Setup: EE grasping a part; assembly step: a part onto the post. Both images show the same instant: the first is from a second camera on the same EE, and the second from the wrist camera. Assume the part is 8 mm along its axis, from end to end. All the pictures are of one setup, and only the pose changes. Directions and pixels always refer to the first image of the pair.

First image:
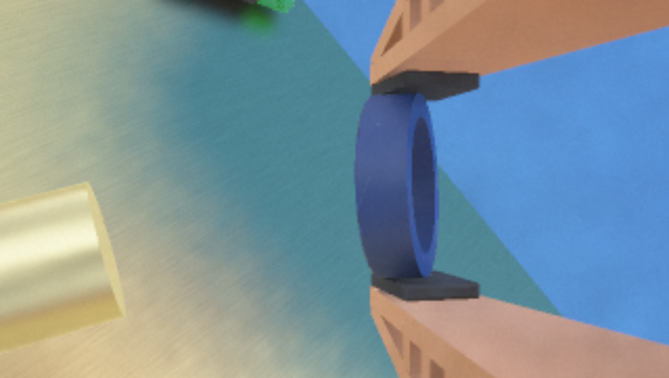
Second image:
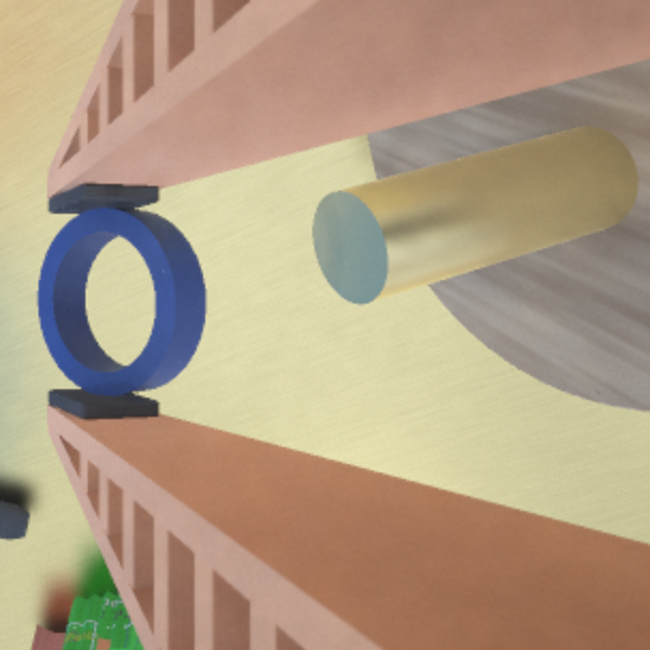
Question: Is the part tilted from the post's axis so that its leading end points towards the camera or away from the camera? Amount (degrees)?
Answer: 28° away
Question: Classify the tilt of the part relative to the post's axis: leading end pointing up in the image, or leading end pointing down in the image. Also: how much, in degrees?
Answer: 13° up
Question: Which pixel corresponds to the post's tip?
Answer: (106, 249)
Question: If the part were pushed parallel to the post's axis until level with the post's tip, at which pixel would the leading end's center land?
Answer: (109, 260)

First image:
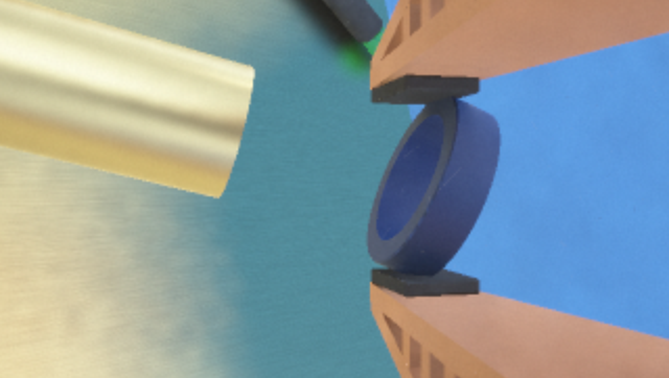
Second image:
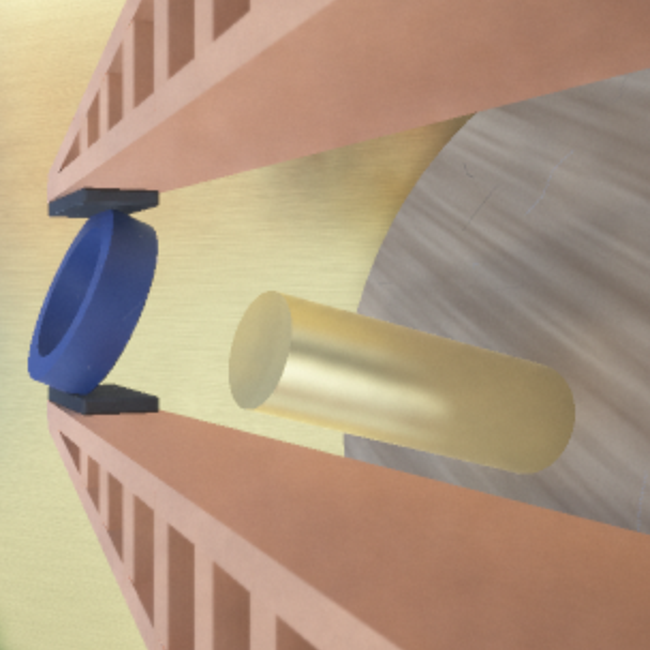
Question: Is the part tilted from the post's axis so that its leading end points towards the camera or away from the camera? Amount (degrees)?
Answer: 1° away
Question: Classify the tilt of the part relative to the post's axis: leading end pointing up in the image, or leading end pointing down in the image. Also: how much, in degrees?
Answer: 9° up
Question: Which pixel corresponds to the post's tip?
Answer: (234, 132)
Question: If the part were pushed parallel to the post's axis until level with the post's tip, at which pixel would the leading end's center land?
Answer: (237, 131)
